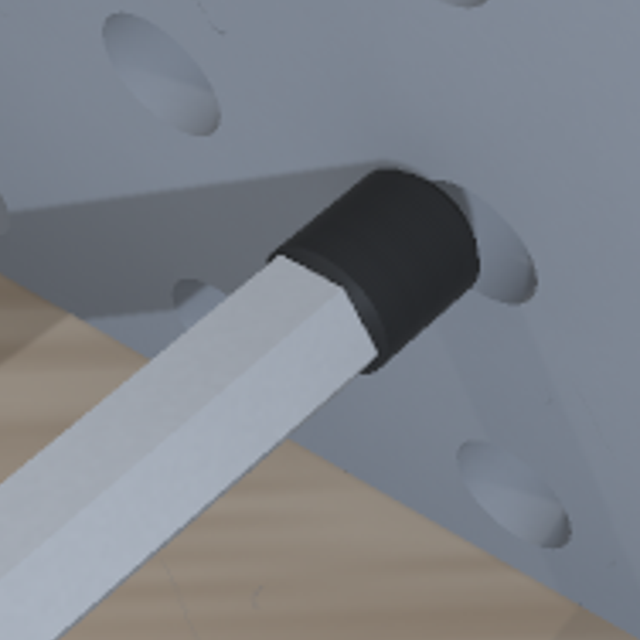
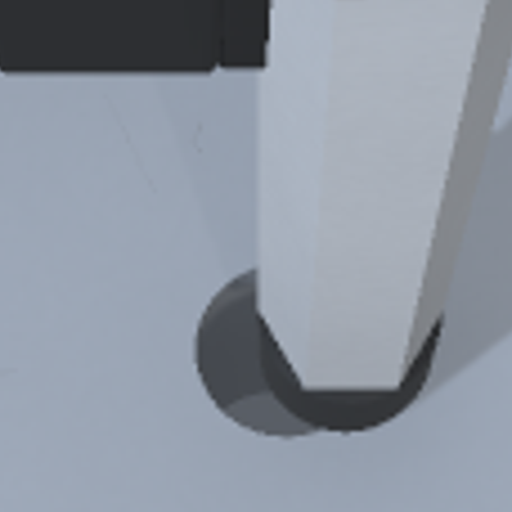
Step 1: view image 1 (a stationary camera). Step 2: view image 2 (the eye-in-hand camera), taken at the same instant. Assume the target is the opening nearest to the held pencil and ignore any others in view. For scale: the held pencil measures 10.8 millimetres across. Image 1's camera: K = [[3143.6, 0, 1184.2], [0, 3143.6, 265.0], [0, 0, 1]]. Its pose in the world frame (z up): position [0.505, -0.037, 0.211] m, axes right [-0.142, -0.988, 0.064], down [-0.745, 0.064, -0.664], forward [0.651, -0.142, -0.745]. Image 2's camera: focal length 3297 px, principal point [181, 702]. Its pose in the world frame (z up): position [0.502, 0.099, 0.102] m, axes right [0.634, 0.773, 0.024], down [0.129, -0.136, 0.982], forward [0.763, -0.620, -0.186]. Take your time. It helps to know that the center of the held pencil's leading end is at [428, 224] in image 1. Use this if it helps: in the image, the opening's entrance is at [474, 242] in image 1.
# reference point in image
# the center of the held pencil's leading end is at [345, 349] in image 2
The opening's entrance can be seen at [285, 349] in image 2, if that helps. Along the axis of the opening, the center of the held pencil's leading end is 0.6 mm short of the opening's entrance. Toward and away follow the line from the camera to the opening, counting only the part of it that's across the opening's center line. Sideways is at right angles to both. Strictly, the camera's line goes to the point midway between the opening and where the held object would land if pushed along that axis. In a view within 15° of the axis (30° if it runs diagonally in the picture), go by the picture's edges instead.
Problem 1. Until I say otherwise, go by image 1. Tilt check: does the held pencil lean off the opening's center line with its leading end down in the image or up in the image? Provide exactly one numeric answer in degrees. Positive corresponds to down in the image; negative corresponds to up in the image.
2
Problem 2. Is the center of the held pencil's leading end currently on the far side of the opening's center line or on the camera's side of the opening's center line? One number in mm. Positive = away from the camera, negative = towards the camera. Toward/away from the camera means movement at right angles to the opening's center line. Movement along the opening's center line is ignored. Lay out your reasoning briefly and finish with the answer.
Image 1: leading end at [428, 224], opening at [474, 242]
Image 2: leading end at [345, 349], opening at [285, 349]
Let g be the gap along the axis, d the offset away from image 1's camera, and s the offset downward in image 1
s ≈ -3.2 mm
In image 1 it looks 1.4 mm out along the axis: 0.88 g + 0.47 d = 1.4
In image 2 it looks 0.4 mm out along the axis: 0.29 g + 0.86 d + 0.43 s = 0.4
Solving: g = 0.6 mm, d = 1.9 mm
Answer: 1.9
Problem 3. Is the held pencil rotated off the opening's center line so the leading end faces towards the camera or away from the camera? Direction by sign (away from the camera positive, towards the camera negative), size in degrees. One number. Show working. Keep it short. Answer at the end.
If it were straight, the held pencil would be seen about 62° from end-on
It's seen about 57° from end-on
Its tail end leans 62 - 57 = 5° towards the camera, so its leading end points away from the camera
Answer: 5
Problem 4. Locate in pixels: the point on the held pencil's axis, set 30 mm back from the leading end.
[127, 479]
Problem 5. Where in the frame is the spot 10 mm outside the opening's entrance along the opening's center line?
[380, 331]
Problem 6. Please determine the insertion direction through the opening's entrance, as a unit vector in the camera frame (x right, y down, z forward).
[0.52, -0.62, 0.59]
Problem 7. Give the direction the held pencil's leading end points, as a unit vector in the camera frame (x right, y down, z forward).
[0.49, -0.56, 0.67]
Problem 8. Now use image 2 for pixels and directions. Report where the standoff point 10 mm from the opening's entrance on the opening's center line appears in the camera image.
[290, 300]
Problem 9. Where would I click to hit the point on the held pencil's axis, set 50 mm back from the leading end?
[373, 138]
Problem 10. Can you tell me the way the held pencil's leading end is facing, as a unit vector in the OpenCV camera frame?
[0.02, 0.09, 1.00]
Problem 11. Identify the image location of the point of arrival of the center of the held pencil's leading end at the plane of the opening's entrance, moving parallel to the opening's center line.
[344, 351]
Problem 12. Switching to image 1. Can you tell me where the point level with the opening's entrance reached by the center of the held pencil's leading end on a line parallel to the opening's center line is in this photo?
[433, 218]
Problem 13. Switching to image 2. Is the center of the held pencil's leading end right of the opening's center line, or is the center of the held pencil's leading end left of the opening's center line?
right
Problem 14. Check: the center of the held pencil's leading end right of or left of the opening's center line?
right
